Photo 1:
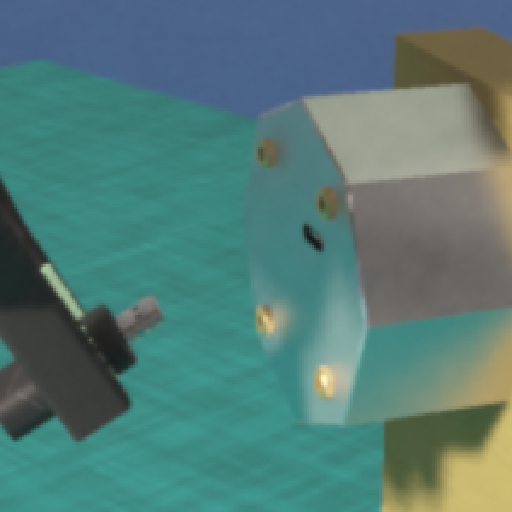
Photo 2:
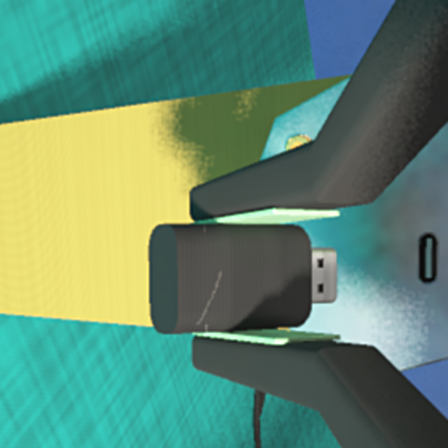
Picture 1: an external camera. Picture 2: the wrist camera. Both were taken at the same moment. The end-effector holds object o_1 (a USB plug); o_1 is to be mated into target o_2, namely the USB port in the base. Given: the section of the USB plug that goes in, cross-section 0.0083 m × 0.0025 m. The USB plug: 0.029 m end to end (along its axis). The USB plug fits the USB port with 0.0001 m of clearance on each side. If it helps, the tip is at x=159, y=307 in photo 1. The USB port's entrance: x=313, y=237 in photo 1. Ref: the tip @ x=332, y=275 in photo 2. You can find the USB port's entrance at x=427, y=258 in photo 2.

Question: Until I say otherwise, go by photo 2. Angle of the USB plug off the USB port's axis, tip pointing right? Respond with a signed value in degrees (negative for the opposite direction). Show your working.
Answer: Tip at x=332, y=275
20 mm back along its center line: x=218, y=277
If it were straight, that would be at x=283, y=297
The difference has a component of 74.5 px left
At about 7.25 px/mm, that's 74.5 / 7.25 = 10.3 mm
Its tail end leans asin(10.3 / 20) = 31° that way, so its tip points right
Answer: 31

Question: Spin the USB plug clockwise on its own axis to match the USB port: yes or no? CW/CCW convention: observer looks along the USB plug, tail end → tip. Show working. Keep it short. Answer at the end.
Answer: Across its tip, its midline runs from x=331, y=247 to x=332, y=302
Matched to the USB port, that would run from x=333, y=247 to x=330, y=302
So it's rolled about 5° counterclockwise
Answer: yes

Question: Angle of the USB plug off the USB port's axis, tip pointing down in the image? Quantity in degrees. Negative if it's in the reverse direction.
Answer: 3

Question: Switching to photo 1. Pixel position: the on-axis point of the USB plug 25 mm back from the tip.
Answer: x=21, y=396

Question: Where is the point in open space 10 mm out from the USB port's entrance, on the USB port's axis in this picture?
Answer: x=253, y=244

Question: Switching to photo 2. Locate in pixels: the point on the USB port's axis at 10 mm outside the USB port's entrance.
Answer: x=415, y=266

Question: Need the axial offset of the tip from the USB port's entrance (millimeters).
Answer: 25.1 mm

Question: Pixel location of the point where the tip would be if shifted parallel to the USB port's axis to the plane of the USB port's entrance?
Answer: x=374, y=256

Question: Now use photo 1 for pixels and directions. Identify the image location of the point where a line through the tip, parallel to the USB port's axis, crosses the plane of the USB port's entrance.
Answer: x=311, y=287
